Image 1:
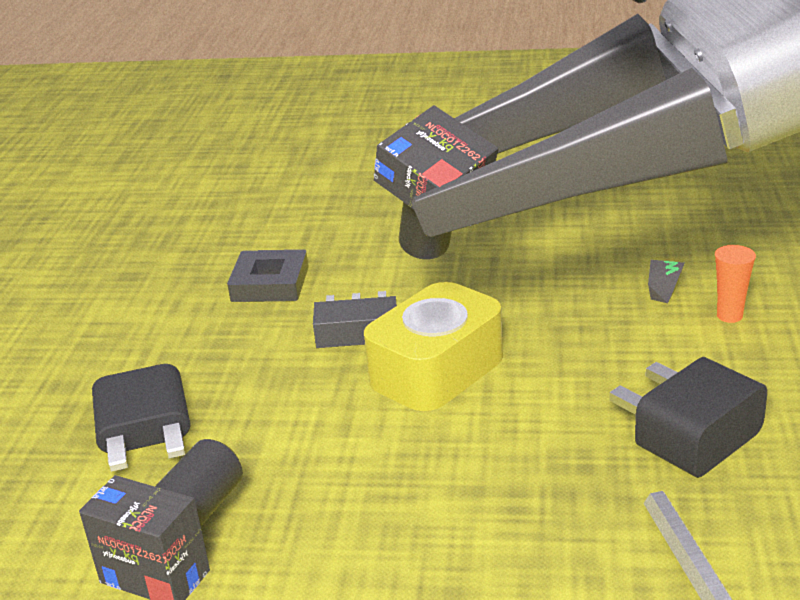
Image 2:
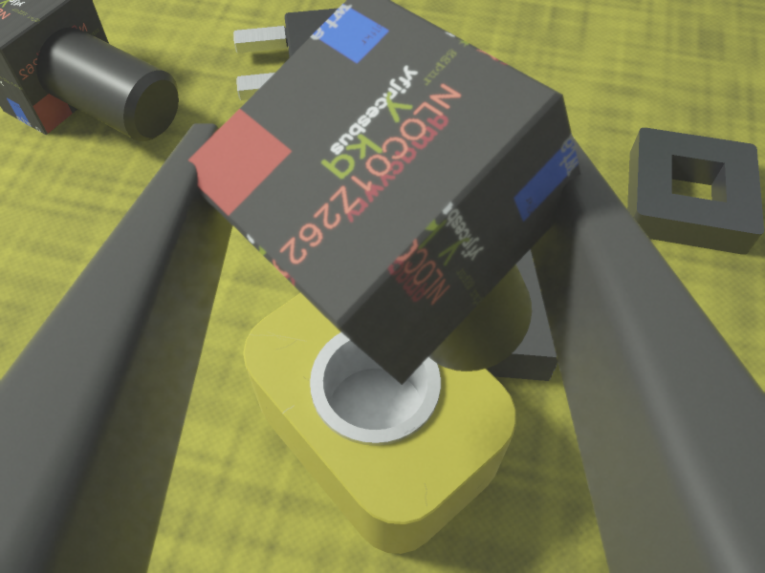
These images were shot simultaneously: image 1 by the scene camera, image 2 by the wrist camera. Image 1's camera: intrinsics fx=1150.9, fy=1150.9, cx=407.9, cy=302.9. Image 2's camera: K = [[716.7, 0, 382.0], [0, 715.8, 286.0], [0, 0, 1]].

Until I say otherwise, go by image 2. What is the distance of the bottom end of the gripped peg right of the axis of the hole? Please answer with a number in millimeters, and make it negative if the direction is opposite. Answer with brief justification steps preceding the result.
Leading end at (473, 317), hole at (375, 380)
Gap along the axis ≈ 24.8 mm
Pushed straight in, it lands at (460, 377)
Its miss has a component of 83.8 px right
Scale that way ≈ 4.86 px/mm
Offset = 83.8 / 4.86 = 17.2 mm
So: 17.2
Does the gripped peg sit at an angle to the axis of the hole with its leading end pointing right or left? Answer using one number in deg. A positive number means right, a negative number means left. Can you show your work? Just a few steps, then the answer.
Leading end at (473, 317)
50 mm back along its center line: (369, 162)
If it were straight, that would be at (520, 106)
The difference has a component of 144.8 px left
At about 8.48 px/mm, that's 144.8 / 8.48 = 17.1 mm
Its top leans asin(17.1 / 50) = 20° that way, so its leading end points right
So: 20
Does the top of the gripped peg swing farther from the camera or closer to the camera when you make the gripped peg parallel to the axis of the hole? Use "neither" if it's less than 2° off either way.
Farther
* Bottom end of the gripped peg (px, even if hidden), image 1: (423, 243)
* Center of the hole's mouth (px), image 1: (434, 315)
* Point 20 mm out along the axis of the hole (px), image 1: (432, 273)
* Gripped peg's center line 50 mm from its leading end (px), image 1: (436, 156)
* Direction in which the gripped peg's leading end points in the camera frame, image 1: [-0.09, 0.62, 0.78]
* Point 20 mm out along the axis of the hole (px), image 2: (374, 333)
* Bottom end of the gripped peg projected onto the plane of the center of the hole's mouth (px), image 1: (427, 294)
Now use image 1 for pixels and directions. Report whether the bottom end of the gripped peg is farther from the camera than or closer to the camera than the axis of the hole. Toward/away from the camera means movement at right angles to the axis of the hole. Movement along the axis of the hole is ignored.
Farther
